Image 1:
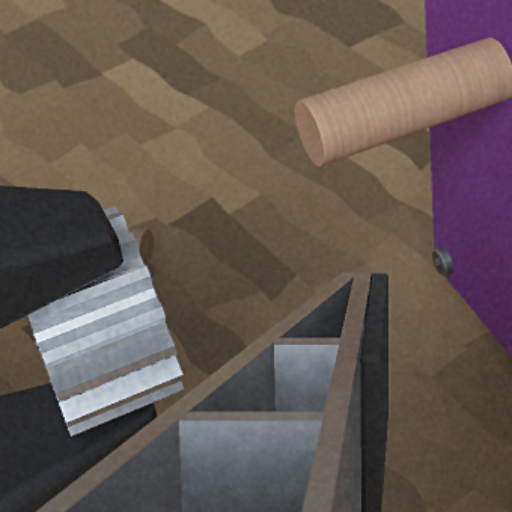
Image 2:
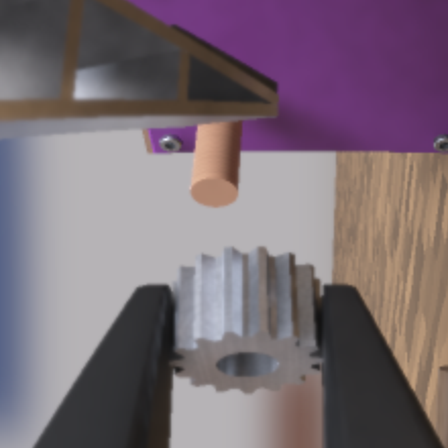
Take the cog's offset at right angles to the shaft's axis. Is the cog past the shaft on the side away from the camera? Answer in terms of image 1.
No
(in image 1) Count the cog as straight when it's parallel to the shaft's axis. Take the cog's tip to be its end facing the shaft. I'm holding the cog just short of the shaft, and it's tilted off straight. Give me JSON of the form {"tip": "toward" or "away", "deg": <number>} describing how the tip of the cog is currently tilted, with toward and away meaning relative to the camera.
{"tip": "toward", "deg": 3}
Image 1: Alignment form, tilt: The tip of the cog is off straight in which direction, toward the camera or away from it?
The tip is off straight by 3° toward the camera.
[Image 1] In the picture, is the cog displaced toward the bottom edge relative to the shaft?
Yes
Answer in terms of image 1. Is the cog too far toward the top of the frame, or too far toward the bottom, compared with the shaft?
Too far toward the bottom
